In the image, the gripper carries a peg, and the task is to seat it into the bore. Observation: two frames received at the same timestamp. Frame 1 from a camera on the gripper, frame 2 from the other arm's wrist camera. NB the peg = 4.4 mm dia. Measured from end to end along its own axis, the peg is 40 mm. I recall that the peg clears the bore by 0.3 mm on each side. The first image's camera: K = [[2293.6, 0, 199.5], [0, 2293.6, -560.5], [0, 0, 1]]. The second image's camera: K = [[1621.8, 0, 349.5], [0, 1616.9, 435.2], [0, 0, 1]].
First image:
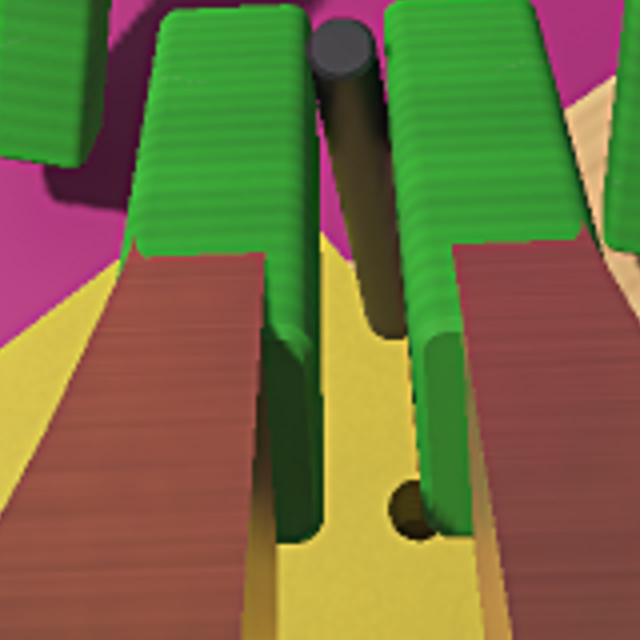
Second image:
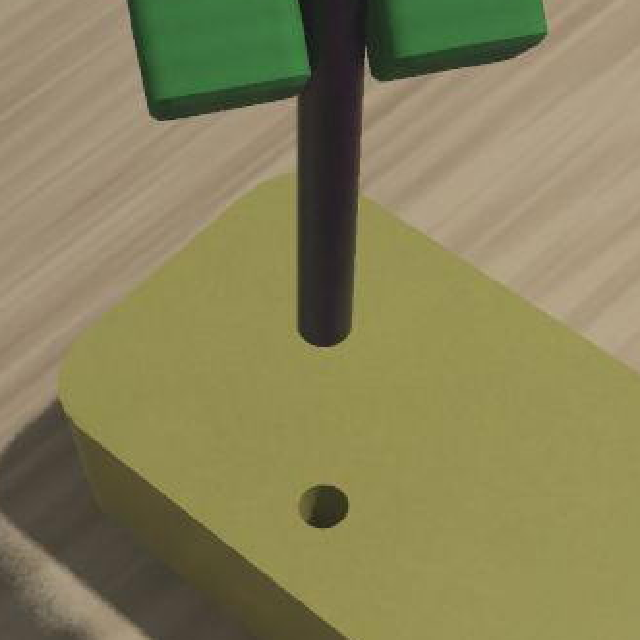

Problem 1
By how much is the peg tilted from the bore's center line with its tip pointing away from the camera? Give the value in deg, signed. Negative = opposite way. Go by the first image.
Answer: 0

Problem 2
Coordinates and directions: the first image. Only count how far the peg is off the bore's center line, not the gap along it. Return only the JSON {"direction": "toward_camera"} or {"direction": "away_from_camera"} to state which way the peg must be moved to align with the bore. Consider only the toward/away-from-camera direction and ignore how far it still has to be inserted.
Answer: {"direction": "toward_camera"}

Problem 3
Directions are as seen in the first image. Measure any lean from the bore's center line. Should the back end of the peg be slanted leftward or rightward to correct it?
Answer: It should be slanted rightward.

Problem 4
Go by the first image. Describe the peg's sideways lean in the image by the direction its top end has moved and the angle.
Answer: Left, 4°

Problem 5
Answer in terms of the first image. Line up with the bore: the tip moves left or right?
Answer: right

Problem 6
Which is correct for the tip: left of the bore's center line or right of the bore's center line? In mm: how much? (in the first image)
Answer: left, 1.4 mm

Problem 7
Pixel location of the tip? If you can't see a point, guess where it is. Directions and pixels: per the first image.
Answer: (394, 313)

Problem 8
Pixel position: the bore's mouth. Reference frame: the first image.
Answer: (417, 509)

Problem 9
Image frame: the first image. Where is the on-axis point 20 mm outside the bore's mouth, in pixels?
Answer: (415, 418)

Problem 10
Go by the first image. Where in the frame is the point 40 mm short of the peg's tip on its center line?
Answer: (341, 47)

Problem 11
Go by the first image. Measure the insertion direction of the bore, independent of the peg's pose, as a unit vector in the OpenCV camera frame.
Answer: [0.08, 0.69, 0.72]

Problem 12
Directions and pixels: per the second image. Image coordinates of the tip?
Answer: (324, 327)

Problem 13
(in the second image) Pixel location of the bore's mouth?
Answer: (323, 506)

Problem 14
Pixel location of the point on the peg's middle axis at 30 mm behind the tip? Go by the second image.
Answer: (330, 48)

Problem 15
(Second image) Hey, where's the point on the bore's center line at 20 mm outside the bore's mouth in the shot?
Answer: (311, 394)

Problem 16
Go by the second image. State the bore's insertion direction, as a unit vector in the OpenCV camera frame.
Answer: [0.04, 0.53, 0.85]

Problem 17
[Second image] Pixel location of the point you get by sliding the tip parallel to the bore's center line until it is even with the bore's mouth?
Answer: (341, 527)

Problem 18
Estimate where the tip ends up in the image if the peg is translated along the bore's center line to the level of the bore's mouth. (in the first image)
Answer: (400, 477)
